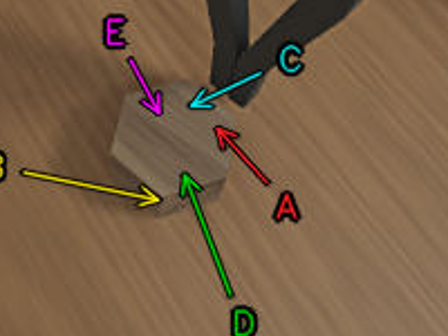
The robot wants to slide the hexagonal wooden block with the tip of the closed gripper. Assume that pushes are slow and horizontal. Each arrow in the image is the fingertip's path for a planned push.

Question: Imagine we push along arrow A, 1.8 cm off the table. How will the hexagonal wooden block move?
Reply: It slides, and turns counterclockwise by about 30° (seen from above).
